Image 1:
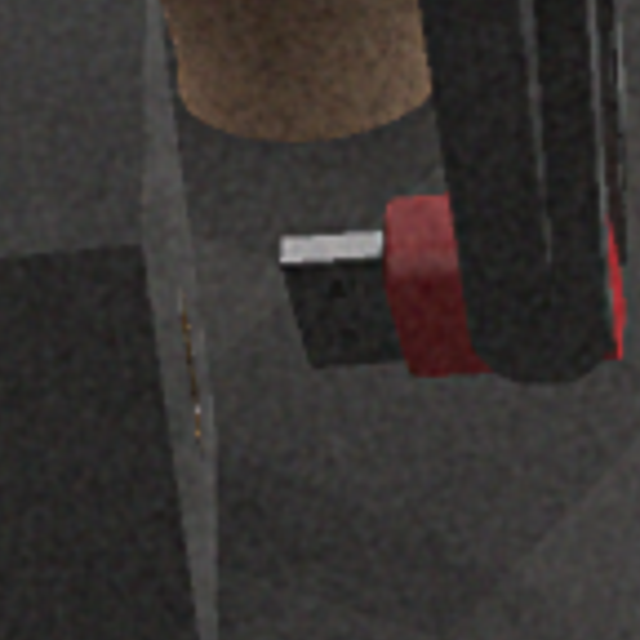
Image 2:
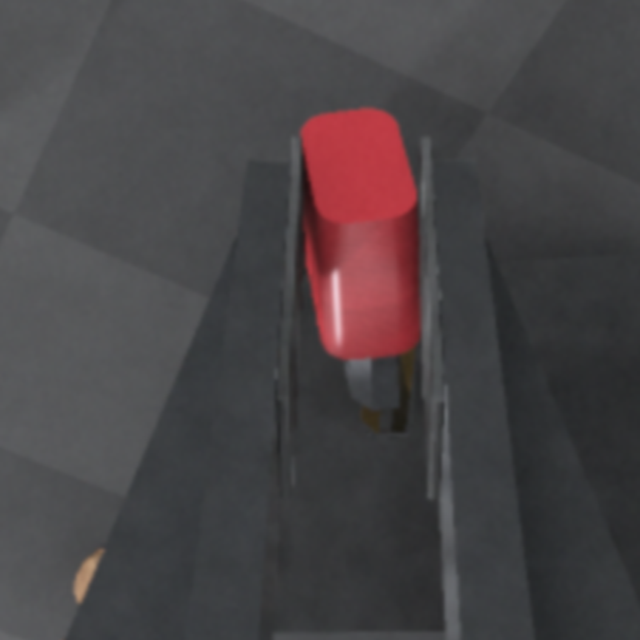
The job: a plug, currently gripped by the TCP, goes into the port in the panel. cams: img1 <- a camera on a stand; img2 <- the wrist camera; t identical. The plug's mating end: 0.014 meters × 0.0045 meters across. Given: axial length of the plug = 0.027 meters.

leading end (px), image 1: [296, 296]
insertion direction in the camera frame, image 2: [0.20, 0.79, 0.58]
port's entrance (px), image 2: [388, 384]
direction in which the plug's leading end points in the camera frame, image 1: [-1.00, 0.07, 0.04]
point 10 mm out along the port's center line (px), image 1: [307, 354]

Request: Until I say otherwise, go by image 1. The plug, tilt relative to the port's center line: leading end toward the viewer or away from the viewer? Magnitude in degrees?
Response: away, 10°

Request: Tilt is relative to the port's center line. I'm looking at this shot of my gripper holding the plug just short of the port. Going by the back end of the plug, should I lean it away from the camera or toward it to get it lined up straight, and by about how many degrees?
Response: Away from the camera, 10°
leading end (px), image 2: [365, 359]
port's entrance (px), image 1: [190, 366]
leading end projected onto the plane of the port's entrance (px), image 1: [182, 308]
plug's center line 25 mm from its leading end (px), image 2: [358, 181]
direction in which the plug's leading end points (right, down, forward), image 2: [0.05, 0.75, 0.66]

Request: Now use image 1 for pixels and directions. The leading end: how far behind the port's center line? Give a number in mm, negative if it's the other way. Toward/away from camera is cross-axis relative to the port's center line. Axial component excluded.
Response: -3.1

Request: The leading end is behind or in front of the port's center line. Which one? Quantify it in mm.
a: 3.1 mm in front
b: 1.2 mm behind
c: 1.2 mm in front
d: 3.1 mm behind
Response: a
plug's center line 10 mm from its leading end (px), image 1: [411, 288]
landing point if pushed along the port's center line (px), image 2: [381, 423]

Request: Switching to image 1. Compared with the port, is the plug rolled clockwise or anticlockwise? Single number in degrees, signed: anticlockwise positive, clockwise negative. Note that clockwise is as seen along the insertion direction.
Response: 15

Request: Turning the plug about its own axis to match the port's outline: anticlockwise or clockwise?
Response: clockwise
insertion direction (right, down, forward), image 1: [-0.99, 0.10, -0.13]
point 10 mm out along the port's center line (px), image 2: [372, 318]

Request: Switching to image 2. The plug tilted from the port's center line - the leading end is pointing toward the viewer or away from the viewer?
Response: away

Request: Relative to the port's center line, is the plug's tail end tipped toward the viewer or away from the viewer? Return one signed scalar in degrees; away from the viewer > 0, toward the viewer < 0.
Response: -6
